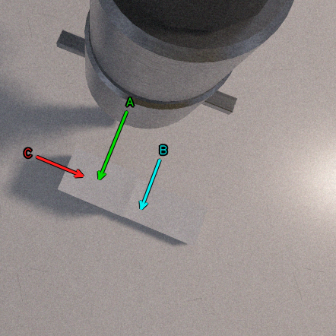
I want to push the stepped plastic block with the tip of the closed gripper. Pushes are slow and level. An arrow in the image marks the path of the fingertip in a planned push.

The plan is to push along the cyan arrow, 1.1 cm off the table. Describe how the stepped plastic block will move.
It slides, and turns clockwise by about 30° (seen from above).
